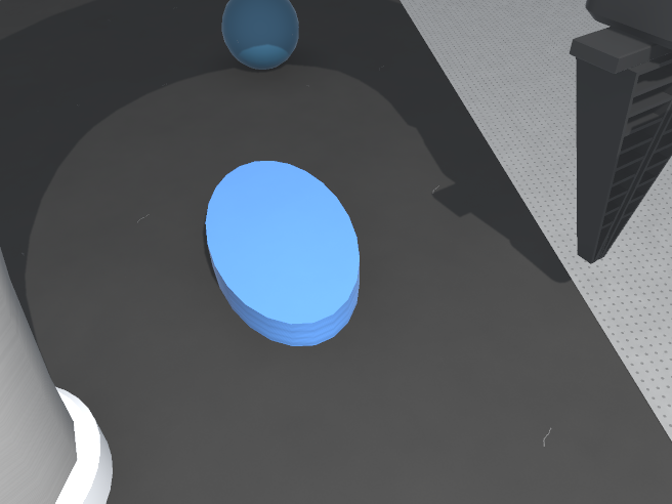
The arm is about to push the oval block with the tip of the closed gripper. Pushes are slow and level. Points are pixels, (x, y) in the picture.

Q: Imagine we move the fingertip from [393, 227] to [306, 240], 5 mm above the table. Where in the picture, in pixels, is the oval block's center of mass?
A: [281, 240]

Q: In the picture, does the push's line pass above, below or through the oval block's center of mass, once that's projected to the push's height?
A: Through it

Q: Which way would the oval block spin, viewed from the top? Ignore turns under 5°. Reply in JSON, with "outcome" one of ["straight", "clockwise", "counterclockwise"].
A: {"outcome": "straight"}
